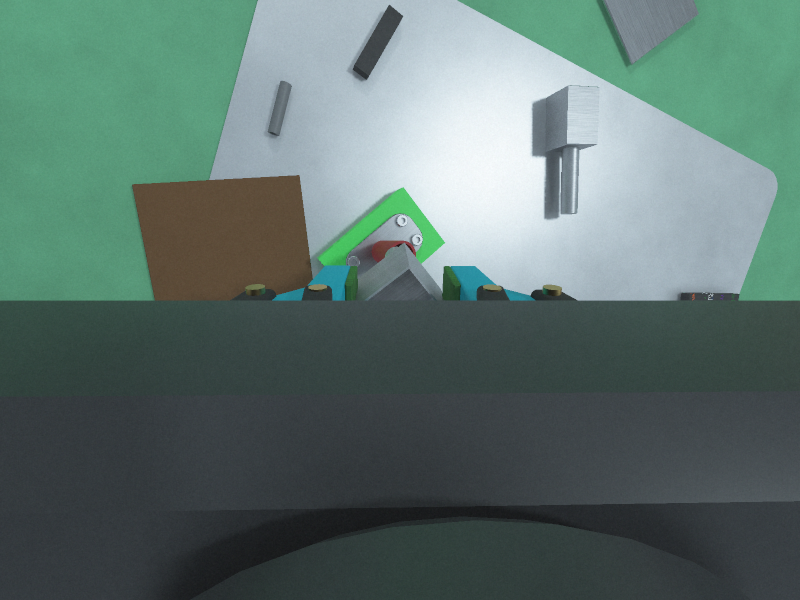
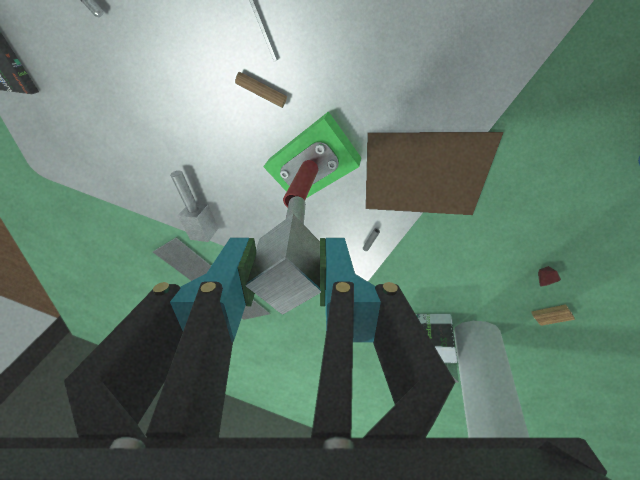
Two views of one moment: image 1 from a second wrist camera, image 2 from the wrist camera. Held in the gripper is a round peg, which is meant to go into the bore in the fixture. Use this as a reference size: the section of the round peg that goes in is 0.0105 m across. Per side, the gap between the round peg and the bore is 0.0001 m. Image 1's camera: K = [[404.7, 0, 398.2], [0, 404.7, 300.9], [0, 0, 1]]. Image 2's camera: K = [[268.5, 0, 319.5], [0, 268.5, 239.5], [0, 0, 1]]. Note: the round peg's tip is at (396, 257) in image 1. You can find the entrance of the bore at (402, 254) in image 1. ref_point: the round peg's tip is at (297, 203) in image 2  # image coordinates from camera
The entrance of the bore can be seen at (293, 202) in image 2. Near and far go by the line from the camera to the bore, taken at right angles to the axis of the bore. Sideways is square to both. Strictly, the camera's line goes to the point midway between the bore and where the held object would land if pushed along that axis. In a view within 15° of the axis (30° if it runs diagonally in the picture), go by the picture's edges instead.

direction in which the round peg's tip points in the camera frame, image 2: [0.00, -0.55, 0.83]

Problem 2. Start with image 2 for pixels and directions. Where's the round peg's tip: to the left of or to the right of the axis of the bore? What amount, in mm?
right, 2.9 mm
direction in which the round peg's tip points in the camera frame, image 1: [-0.03, -0.34, 0.94]
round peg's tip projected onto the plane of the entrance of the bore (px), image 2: (298, 201)

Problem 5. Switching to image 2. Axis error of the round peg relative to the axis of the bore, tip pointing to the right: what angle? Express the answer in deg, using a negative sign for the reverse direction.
-7
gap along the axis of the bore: 2.7 mm
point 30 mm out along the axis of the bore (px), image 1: (422, 257)

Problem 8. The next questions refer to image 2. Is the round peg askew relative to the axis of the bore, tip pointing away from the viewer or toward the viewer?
away

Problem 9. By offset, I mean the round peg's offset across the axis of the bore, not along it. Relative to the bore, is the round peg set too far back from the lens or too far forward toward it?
Too far forward toward the lens, 2.6 mm.

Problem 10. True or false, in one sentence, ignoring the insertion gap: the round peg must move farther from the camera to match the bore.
True, it must move farther from the camera.
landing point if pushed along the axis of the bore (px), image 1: (394, 257)
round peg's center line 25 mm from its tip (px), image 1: (397, 272)
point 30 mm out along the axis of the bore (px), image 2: (277, 233)
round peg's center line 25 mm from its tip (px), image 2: (294, 224)

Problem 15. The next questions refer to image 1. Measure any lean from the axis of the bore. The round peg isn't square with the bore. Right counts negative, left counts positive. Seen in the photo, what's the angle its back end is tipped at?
13°
